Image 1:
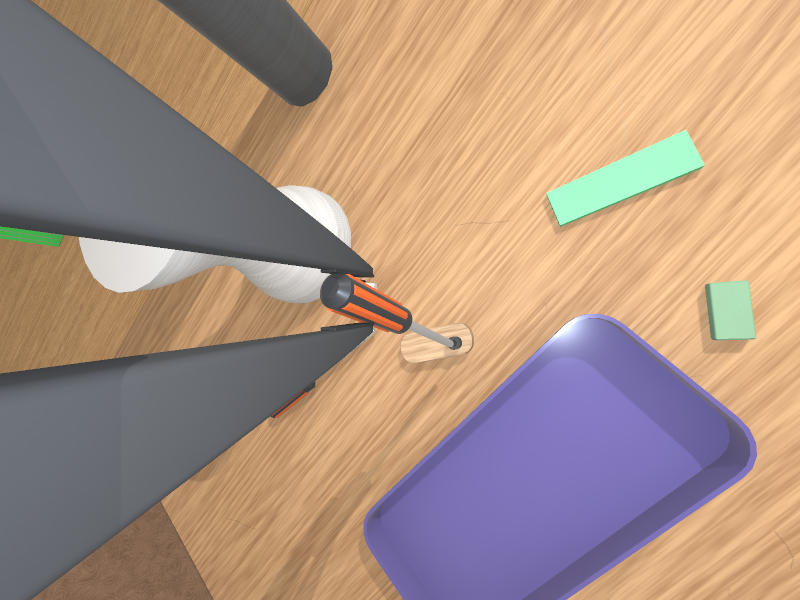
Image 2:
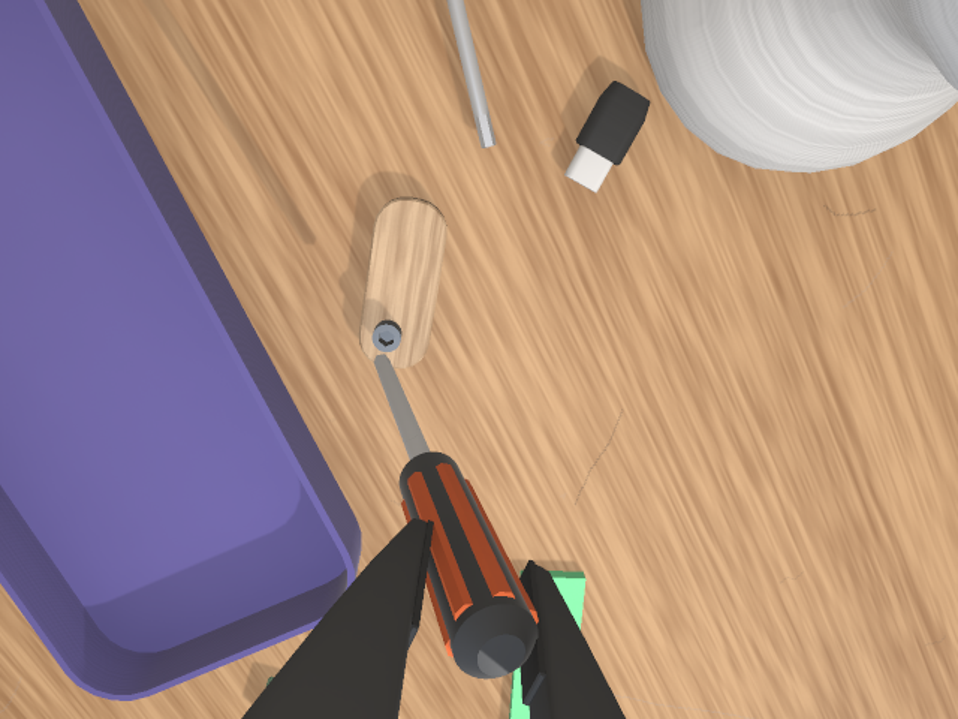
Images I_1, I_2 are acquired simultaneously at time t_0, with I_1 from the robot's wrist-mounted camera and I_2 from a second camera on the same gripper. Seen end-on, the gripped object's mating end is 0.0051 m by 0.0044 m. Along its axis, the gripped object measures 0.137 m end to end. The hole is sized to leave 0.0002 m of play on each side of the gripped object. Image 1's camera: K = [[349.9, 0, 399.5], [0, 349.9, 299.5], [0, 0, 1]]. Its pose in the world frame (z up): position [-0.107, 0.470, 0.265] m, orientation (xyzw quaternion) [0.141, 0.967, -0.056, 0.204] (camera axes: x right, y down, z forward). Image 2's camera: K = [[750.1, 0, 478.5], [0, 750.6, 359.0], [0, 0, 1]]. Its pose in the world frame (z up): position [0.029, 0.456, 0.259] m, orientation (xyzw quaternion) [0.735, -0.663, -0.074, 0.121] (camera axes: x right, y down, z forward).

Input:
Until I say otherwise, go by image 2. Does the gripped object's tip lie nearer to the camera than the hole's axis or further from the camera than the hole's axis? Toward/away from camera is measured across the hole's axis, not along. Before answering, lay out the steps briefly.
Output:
Image 2: tip at [381, 360], hole at [386, 338]
Image 1: tip at [450, 344], hole at [453, 343]
Let g be the gap along the axis, d the offset away from image 2's camera, and s the offset to the right in image 2
s ≈ 0.3 mm
In image 2 it looks 7.1 mm out along the axis: 0.26 g + 0.97 d = 7.1
In image 1 it looks 1.9 mm out along the axis: 0.28 g - 0.95 d - 0.13 s = 1.9
Solving: g = 16.6 mm, d = 2.9 mm
Answer: Further
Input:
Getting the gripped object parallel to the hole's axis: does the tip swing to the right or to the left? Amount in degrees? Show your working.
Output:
Tip at [381, 360]
50 mm back along its center line: [406, 423]
If it were straight, that would be at [366, 416]
The difference has a component of 40.6 px to the right
At about 4.01 px/mm, that's 40.6 / 4.01 = 10.1 mm
Its tail end leans asin(10.1 / 50) = 12° that way, so its tip points to the left
Answer: Right, 12°
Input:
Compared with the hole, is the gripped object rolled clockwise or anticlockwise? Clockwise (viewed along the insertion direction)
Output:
Clockwise
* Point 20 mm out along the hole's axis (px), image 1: [445, 345]
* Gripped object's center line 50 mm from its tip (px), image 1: [423, 331]
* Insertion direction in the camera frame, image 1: [0.41, 0.05, 0.91]
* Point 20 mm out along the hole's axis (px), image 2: [382, 354]
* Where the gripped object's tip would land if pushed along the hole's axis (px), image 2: [385, 346]
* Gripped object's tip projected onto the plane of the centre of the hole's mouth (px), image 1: [457, 342]
